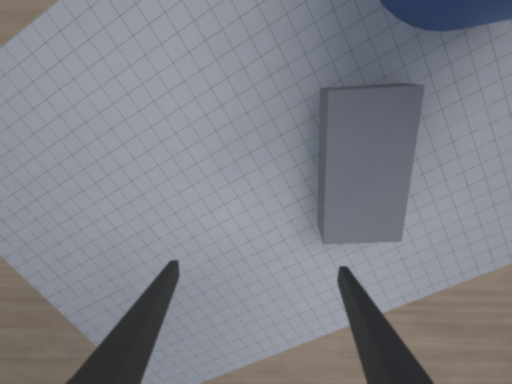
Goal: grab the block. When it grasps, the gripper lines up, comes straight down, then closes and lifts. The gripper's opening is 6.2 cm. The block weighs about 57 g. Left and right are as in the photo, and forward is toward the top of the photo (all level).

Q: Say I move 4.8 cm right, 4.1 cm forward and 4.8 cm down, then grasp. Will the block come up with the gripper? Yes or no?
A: Yes

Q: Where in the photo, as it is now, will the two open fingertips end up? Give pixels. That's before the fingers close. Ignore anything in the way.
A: [295, 137] and [425, 141]

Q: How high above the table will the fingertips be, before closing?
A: 1.2 cm

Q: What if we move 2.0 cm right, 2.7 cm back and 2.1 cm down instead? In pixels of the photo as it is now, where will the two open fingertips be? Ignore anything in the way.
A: [236, 286] and [363, 290]
